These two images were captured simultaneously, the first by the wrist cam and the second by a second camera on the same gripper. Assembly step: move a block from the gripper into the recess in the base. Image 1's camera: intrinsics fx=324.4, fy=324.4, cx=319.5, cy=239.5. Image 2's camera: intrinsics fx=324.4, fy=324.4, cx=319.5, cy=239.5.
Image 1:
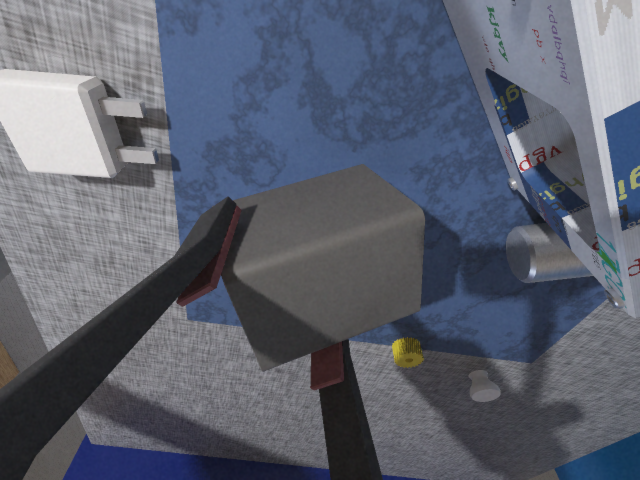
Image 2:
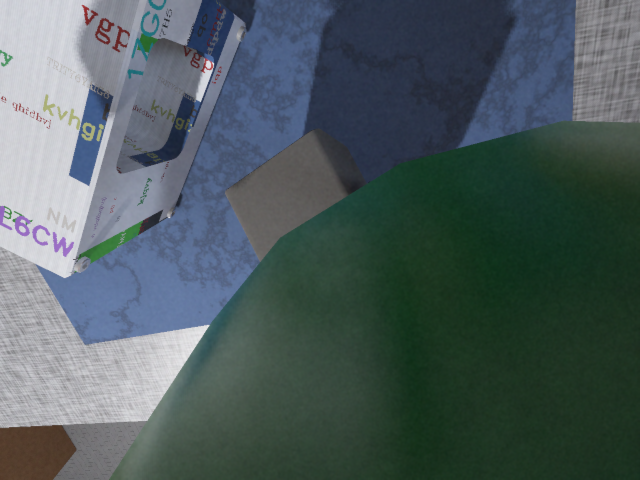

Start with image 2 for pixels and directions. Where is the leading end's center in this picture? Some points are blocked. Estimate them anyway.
(290, 168)

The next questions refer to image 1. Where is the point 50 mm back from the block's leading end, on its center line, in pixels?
(273, 273)

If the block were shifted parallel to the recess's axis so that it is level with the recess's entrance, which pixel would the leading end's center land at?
(536, 161)

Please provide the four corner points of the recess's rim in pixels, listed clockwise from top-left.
(481, 64), (570, 116), (602, 260), (521, 176)

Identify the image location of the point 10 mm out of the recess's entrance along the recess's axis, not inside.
(507, 171)

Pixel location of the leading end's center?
(389, 235)

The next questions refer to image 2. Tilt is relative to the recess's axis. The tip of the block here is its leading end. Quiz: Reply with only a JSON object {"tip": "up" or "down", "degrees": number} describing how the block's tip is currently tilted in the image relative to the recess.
{"tip": "up", "degrees": 31.4}

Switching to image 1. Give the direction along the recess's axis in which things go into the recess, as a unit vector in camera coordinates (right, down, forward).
[0.81, -0.44, -0.38]

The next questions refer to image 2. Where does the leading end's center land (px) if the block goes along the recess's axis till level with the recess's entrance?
(176, 102)

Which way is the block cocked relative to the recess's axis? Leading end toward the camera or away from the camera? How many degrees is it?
away, 15.4°

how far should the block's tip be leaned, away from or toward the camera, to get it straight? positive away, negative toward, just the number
-15.4°

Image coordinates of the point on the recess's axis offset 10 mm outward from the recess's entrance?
(191, 122)

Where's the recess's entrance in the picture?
(170, 111)

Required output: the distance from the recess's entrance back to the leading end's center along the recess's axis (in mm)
57 mm

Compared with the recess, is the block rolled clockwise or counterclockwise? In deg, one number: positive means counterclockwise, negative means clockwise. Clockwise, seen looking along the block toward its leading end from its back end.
-1.1

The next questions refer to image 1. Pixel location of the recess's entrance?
(537, 155)

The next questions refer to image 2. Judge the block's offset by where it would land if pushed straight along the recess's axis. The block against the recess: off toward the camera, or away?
away

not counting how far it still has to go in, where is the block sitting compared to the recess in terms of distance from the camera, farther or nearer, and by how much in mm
farther, 2 mm

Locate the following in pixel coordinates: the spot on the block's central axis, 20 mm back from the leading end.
(310, 206)
